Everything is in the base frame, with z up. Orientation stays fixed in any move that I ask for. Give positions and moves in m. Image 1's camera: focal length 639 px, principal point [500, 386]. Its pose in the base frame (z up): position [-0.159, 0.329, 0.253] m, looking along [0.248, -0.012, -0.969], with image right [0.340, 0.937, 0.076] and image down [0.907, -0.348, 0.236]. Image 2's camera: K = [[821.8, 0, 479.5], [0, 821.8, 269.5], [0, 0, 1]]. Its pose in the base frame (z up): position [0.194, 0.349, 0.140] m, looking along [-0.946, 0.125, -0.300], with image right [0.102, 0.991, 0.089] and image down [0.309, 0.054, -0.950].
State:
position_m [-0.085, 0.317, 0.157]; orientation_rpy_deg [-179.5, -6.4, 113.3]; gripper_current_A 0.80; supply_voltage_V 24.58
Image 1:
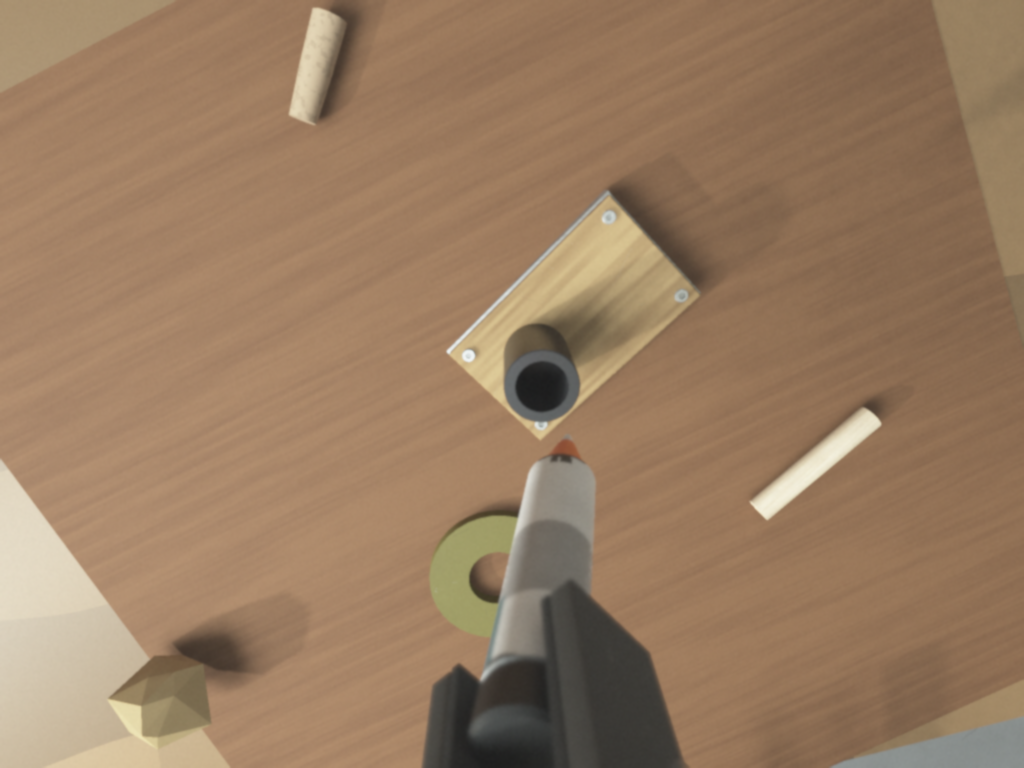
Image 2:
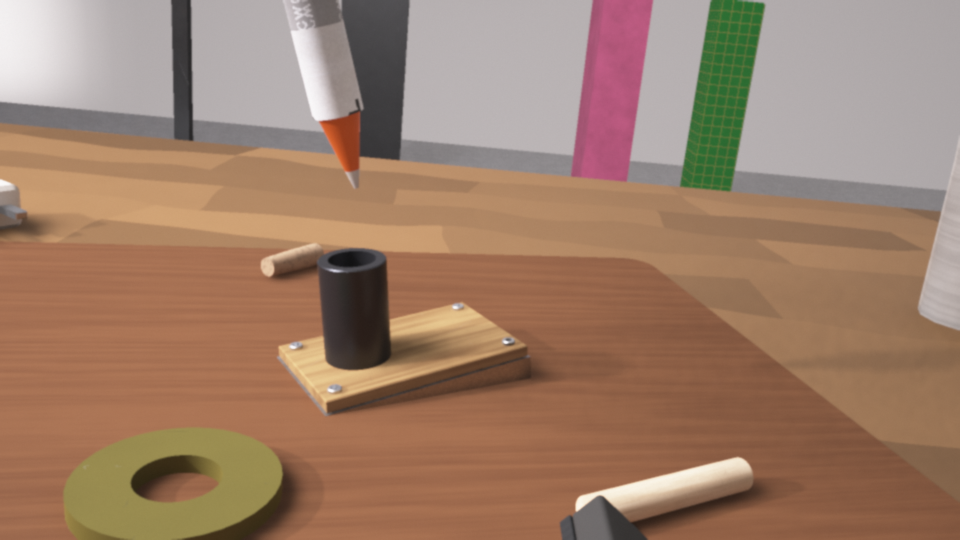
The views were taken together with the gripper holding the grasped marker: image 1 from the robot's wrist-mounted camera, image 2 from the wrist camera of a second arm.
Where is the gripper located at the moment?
[-0.085, 0.317, 0.157]
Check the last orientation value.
[-179.5, -6.4, 113.3]
